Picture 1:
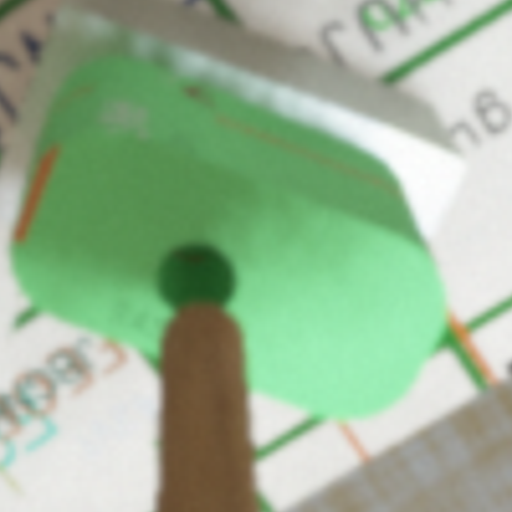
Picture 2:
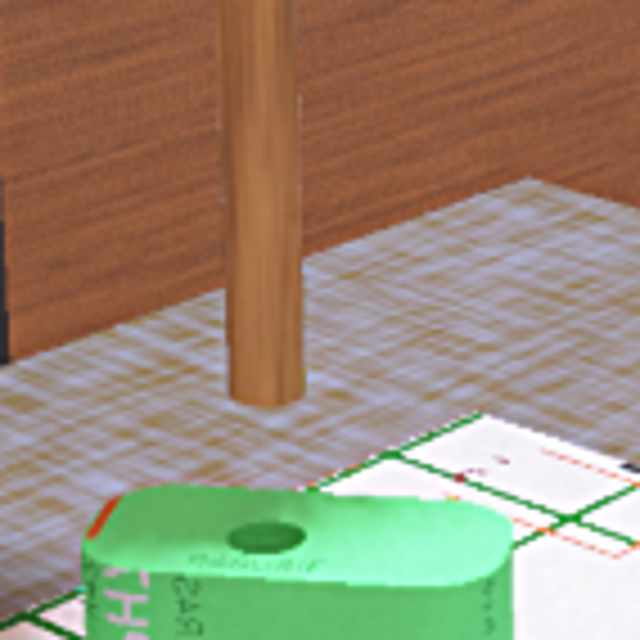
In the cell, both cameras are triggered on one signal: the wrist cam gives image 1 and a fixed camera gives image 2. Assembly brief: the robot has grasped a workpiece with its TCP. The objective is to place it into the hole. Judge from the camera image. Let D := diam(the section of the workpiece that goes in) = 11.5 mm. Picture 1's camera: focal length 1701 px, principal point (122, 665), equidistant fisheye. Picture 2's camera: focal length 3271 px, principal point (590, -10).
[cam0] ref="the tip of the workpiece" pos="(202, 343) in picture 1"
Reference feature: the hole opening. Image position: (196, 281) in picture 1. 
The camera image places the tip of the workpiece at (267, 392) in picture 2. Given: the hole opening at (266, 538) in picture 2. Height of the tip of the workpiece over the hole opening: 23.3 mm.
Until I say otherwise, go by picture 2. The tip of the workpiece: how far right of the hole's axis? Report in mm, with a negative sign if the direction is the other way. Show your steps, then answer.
Tip at (267, 392), hole at (266, 538)
Gap along the axis ≈ 23.3 mm
Pushed straight in, it lands at (271, 537)
Its miss has a component of 4.5 px right
Scale that way ≈ 6.72 px/mm
Offset = 4.5 / 6.72 = 0.7 mm
Answer: +0.7
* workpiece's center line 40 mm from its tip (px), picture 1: (206, 482)
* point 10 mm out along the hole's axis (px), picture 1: (197, 306)
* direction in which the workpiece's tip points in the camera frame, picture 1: [0.03, -0.55, 0.83]
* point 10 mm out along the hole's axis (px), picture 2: (264, 476)
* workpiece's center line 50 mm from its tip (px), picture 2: (257, 68)
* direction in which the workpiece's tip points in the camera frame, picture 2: [0.00, 0.96, 0.27]
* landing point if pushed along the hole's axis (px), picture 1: (201, 281)
